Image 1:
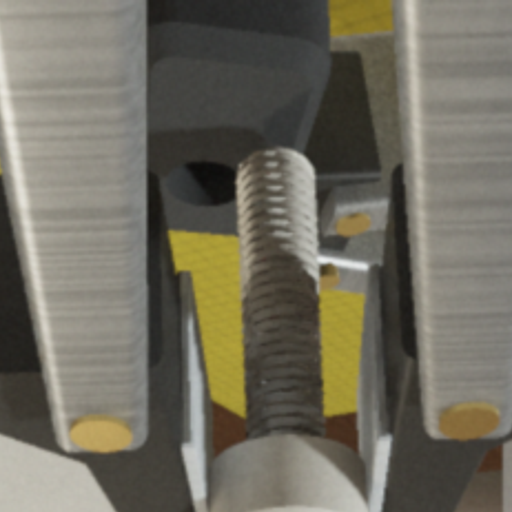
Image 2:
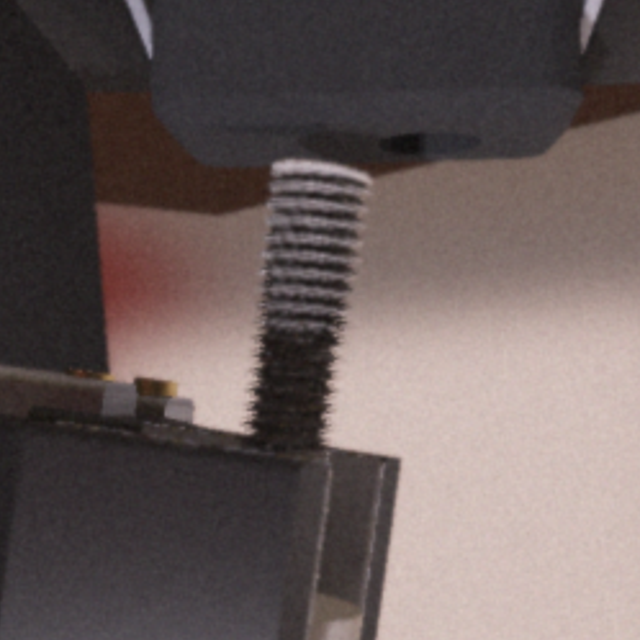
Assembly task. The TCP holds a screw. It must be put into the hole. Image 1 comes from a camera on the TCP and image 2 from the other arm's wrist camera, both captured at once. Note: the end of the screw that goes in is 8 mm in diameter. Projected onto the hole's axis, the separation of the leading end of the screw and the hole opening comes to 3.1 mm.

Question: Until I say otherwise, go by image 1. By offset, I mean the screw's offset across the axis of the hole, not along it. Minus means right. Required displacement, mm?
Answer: 7.3 mm
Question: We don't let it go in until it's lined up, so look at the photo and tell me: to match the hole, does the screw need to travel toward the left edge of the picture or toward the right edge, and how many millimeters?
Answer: Toward the left edge, 7.3 mm
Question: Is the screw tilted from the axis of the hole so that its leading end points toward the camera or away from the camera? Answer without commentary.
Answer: Away
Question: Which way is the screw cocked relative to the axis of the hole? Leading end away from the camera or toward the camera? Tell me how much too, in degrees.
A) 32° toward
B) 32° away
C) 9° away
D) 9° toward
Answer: C
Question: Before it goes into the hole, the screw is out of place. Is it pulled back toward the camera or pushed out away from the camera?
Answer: Pulled back
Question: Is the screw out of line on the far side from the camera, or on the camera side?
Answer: On the camera side, 7.1 mm.
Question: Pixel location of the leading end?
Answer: (275, 174)
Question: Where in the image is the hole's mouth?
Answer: (205, 184)
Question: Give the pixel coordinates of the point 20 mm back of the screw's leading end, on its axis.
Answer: (282, 353)
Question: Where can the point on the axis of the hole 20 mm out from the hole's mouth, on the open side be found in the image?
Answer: (210, 368)
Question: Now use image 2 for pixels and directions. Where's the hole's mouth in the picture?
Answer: (428, 144)
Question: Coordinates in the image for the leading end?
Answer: (323, 169)
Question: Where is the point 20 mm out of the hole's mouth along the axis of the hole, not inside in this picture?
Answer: (434, 392)
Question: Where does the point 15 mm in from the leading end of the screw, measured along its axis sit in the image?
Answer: (295, 365)
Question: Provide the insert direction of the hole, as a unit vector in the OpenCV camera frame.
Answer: [-0.02, -1.00, 0.02]
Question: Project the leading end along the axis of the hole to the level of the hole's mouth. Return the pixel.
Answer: (322, 129)
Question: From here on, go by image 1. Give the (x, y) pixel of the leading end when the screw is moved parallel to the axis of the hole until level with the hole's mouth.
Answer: (274, 144)
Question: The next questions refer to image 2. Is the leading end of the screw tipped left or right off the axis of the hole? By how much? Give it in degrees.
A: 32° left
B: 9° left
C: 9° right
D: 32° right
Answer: C
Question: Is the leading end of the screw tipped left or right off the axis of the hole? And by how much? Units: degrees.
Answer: 9° right
